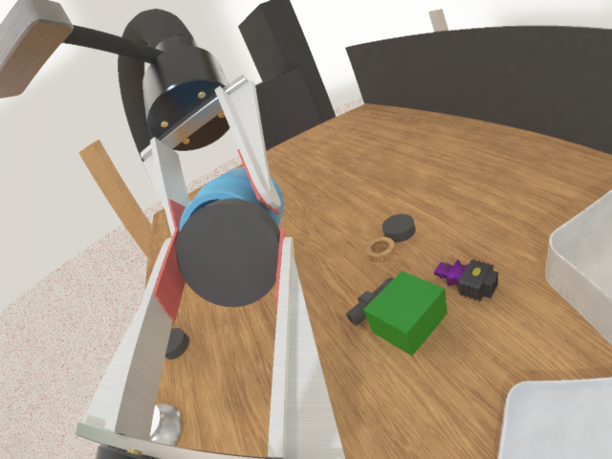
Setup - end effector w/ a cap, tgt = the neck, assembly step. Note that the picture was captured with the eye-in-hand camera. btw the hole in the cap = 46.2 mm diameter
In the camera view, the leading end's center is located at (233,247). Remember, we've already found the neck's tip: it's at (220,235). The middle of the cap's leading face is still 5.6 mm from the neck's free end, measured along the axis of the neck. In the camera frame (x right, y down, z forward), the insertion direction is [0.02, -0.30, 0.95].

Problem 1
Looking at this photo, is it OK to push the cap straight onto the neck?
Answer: No. Tilt the cap's tail end 4 degrees down in the image, pivoting on its leading end. Move the cap 8.2 mm left and 4.5 mm up in the image. Then guide it straight on.
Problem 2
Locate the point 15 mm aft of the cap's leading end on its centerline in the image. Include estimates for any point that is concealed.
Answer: (227,257)
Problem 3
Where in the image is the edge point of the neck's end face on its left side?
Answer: (180,234)
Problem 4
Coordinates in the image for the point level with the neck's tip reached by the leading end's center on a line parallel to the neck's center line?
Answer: (236,243)
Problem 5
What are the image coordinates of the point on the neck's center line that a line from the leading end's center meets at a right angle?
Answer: (217,238)
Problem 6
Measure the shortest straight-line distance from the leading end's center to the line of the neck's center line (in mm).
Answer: 9.3 mm
